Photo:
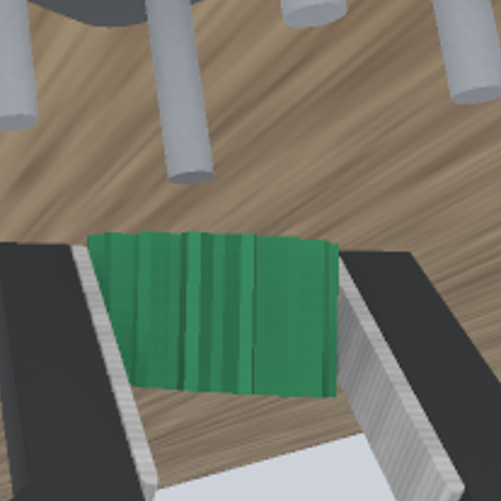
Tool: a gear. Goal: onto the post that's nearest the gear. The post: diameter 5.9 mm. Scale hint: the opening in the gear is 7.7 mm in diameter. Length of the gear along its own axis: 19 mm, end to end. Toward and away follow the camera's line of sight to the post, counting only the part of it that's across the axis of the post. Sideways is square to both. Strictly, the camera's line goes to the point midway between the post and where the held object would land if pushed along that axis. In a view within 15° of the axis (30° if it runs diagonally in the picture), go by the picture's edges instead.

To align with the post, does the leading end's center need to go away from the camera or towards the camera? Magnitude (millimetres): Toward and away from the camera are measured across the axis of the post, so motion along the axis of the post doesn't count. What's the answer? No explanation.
Away, 3.7 mm
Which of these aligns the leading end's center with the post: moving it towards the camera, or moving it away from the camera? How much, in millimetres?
Away, 3.7 mm
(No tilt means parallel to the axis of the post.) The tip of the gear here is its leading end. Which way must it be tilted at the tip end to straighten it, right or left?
left
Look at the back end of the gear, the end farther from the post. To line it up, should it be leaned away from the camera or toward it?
Toward it
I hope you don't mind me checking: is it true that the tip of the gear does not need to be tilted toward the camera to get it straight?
Yes
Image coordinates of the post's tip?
[191, 177]
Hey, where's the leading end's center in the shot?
[208, 241]
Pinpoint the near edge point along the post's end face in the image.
[190, 171]
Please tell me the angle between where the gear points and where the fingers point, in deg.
49 degrees
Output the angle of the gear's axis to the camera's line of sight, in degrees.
86 degrees
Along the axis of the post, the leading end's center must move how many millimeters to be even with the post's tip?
9.9 mm
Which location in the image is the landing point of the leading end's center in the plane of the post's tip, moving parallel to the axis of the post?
[198, 168]
